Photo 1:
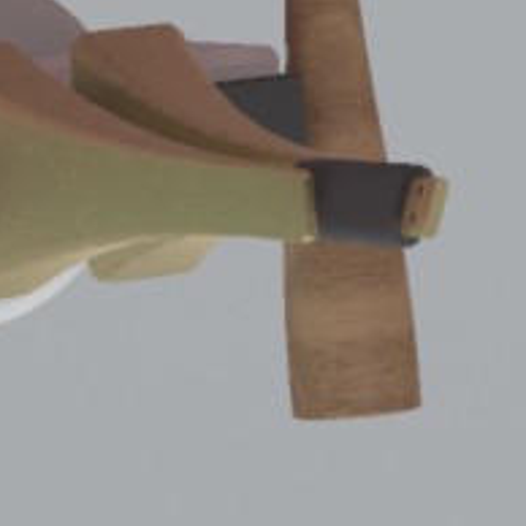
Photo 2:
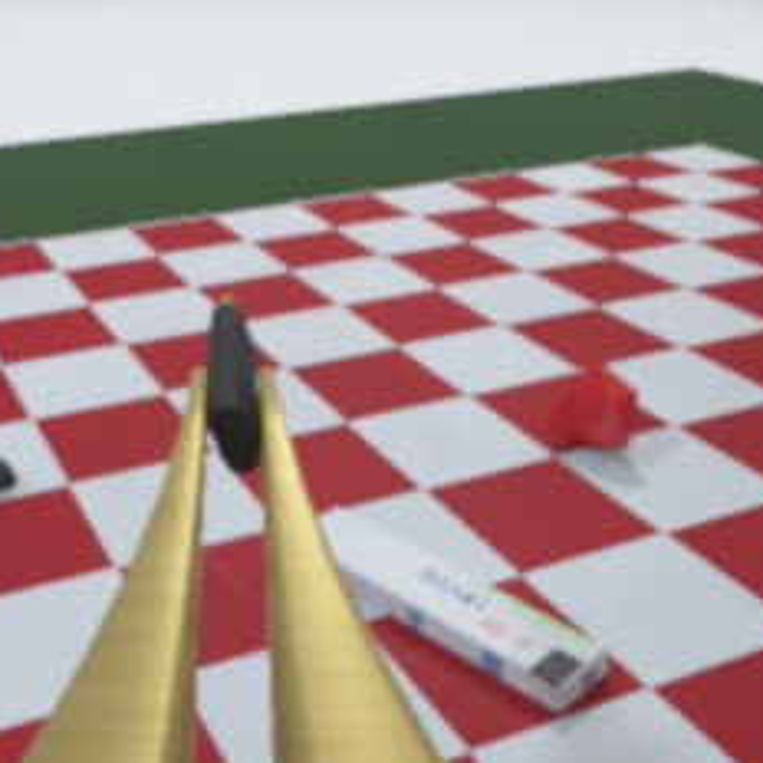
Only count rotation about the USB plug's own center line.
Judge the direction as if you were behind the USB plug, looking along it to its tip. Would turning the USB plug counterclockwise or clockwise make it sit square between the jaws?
clockwise
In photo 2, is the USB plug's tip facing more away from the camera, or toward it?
away
